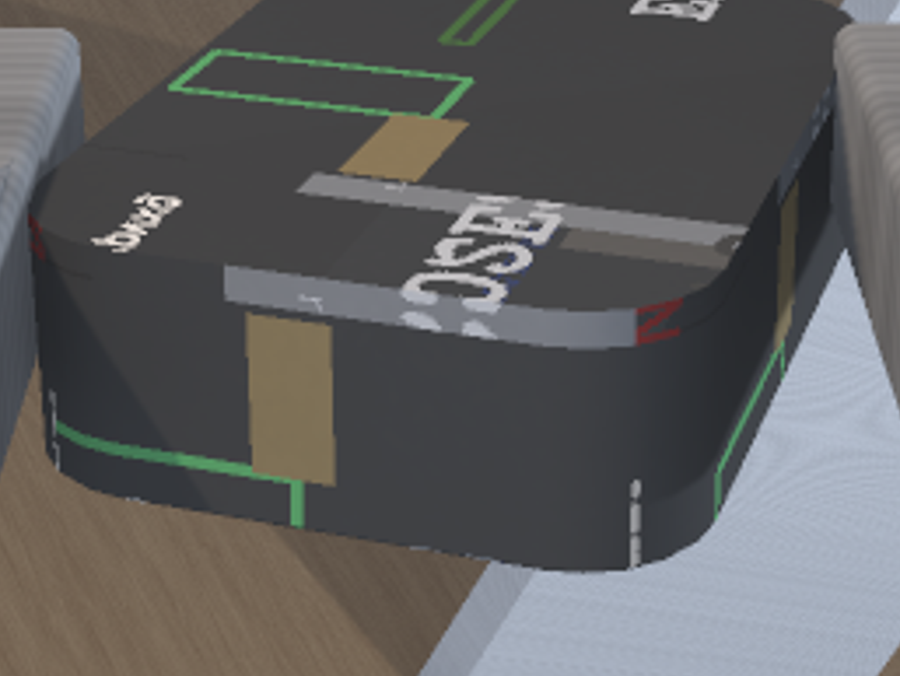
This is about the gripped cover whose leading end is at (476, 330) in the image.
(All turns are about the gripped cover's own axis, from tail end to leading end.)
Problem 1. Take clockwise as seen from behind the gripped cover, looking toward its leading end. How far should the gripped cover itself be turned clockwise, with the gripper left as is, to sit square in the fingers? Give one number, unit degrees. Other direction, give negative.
-19
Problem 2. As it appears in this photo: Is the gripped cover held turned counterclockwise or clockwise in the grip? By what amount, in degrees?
clockwise, 19°
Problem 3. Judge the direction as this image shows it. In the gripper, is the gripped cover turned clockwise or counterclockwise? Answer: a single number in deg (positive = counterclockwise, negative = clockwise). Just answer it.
-19
